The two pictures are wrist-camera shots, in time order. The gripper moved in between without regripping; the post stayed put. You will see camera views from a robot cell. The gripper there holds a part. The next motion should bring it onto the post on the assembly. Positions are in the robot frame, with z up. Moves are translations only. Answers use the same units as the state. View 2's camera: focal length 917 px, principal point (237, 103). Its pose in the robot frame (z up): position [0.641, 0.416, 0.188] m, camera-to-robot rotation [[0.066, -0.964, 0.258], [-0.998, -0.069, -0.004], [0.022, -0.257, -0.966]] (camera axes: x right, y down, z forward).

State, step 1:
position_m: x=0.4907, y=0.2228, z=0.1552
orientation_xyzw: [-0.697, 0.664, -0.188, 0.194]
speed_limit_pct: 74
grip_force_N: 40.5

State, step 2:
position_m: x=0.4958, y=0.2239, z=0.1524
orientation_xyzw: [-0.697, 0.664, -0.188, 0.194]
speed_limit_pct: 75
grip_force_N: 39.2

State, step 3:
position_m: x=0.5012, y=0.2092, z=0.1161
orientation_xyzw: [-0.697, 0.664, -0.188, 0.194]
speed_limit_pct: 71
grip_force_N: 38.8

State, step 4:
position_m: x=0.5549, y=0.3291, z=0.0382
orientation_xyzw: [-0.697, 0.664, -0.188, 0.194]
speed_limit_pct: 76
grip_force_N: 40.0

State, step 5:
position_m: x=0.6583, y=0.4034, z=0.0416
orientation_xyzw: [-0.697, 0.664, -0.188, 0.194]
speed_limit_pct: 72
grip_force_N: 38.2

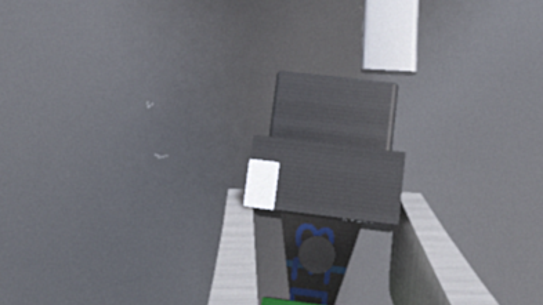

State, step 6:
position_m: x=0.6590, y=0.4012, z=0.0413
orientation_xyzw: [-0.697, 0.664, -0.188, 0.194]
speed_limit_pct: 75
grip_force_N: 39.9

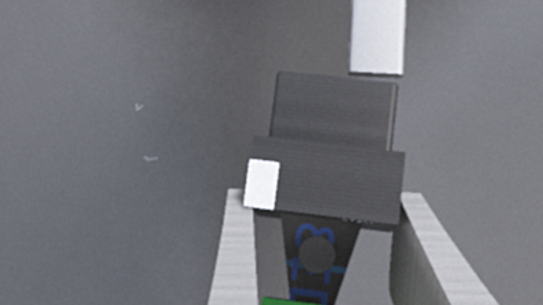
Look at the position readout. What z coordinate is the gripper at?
0.0413 m
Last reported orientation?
[-0.697, 0.664, -0.188, 0.194]
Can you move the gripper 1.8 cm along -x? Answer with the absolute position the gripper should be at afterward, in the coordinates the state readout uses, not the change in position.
x=0.6410, y=0.4012, z=0.0413
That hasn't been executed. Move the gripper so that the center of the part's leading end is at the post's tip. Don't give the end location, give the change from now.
x=0.0020, y=-0.0059, z=0.0008
